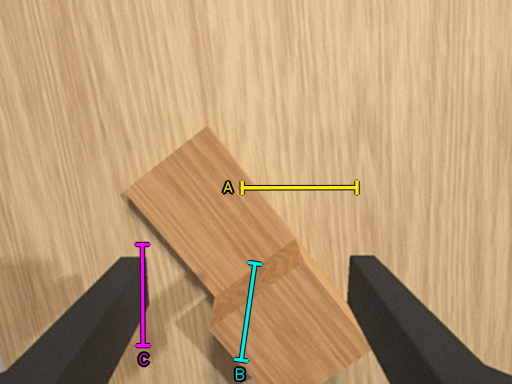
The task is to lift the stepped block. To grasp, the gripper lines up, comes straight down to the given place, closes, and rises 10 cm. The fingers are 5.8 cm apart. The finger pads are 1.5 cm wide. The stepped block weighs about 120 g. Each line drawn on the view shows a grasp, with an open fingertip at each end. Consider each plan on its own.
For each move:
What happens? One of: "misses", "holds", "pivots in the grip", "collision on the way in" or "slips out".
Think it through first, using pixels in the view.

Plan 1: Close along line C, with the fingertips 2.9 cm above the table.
Open fingertips: (142, 345) and (142, 244)
Way in: clear.
Between the pads: nothing. They close 1.9 cm short of it.
Answer: misses

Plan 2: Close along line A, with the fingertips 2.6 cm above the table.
Open fingertips: (242, 187) and (357, 187)
Way in: clear.
Between the pads: nothing. They close 1.7 cm short of it.
Answer: misses
